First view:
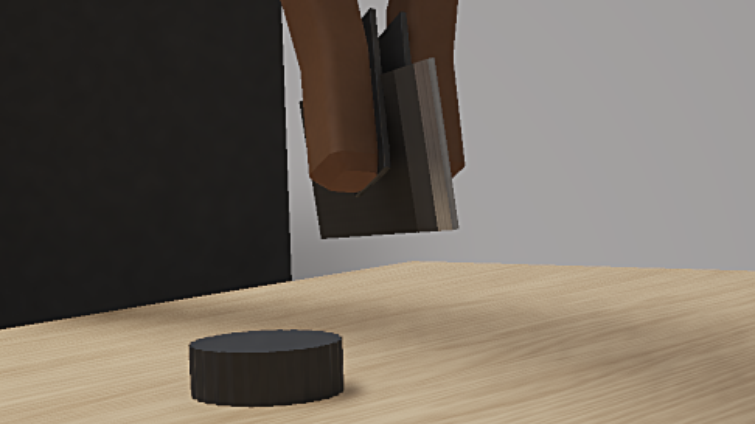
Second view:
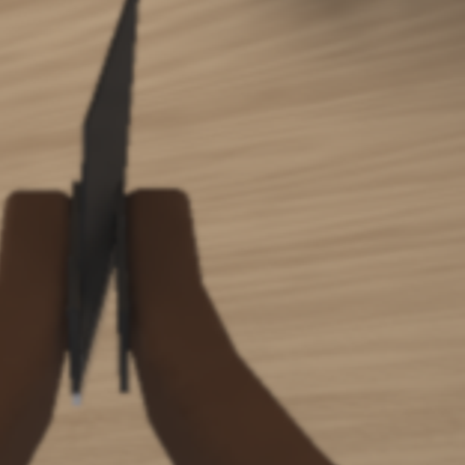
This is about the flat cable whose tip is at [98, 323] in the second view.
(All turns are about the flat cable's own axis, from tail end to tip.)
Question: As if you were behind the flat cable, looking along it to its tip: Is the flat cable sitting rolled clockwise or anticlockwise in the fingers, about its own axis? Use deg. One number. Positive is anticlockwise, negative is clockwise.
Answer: -14
